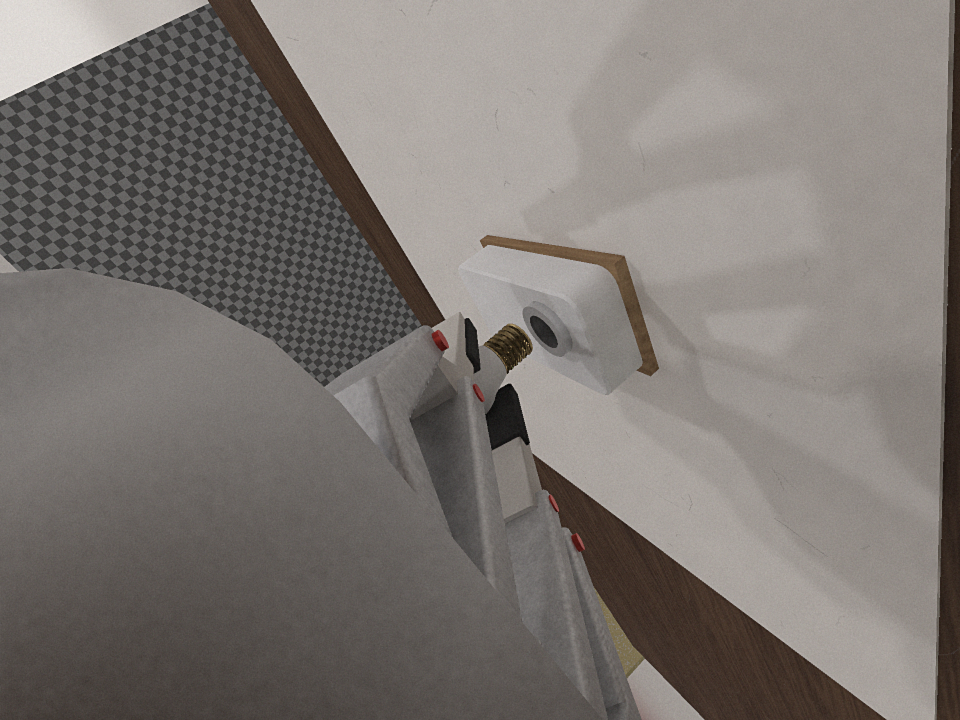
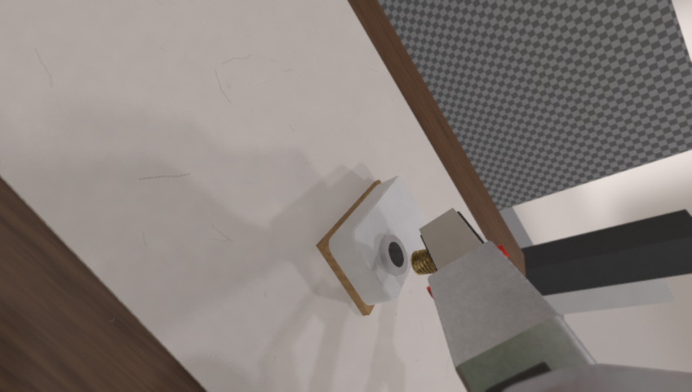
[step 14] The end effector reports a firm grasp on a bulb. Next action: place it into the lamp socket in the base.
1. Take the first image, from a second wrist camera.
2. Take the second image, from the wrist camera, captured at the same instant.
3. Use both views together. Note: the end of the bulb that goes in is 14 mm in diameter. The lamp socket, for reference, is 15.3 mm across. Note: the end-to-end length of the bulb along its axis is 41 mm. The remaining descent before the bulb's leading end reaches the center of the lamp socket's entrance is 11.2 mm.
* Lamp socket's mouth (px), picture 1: (543, 332)
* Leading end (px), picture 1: (519, 337)
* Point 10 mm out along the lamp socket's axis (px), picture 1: (524, 347)
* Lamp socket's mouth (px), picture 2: (396, 254)
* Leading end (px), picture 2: (417, 262)
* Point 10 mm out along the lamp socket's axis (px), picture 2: (410, 250)
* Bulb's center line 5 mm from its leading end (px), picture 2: (424, 261)
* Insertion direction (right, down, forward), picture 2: [-0.74, 0.34, 0.59]
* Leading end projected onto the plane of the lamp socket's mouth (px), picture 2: (400, 267)
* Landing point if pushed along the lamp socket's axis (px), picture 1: (542, 319)

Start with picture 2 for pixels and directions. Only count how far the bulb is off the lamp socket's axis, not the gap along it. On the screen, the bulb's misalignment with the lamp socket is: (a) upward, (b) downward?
(b) downward

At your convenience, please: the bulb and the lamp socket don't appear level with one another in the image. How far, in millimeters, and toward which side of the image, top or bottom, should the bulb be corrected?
Toward the top, 7.8 mm

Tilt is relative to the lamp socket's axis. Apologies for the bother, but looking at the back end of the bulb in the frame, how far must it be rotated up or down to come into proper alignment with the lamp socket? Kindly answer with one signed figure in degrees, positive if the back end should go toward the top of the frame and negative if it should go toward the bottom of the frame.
+4°

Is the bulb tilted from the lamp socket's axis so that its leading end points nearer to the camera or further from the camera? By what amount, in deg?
Further, 5°

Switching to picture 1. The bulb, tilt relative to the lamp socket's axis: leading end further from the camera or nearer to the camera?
Further

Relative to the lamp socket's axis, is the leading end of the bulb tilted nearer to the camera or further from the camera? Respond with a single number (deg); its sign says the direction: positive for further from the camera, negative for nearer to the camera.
6

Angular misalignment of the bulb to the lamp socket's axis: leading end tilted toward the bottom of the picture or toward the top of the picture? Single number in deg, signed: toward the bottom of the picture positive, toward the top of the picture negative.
-2

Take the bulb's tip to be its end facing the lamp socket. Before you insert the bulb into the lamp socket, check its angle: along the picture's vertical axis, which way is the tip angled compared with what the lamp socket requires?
Up
